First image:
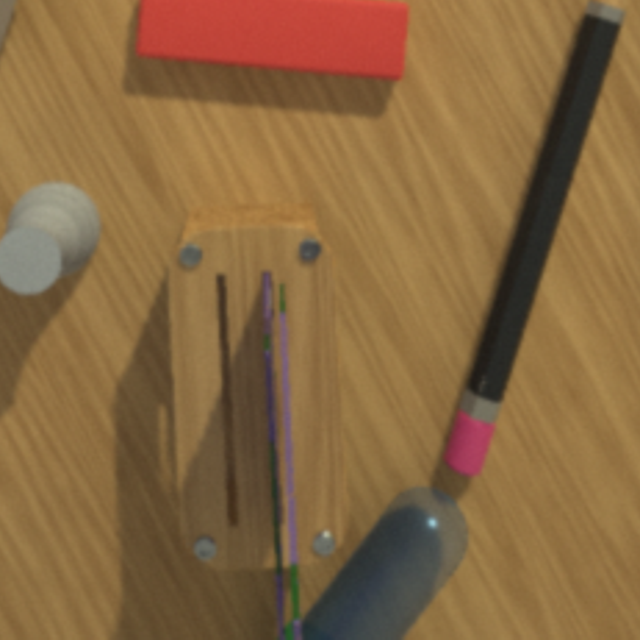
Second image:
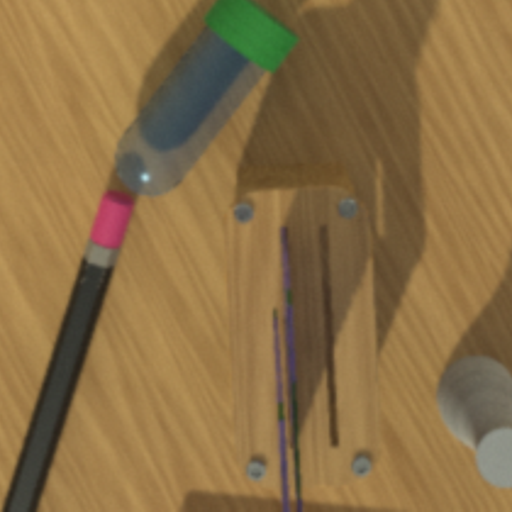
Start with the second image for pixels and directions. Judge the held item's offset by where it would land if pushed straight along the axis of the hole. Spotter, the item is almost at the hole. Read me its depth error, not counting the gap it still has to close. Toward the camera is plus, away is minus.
-7.8 mm
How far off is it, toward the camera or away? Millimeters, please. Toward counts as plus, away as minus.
-7.8 mm
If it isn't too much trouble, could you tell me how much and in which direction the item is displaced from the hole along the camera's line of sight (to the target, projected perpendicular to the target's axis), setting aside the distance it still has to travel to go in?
7.8 mm away from the camera
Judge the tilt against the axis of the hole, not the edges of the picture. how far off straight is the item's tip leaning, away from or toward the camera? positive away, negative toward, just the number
+11°
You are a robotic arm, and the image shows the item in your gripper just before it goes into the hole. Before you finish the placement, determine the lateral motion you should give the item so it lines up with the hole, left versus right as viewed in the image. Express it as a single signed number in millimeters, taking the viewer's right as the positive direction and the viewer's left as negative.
+13.6 mm
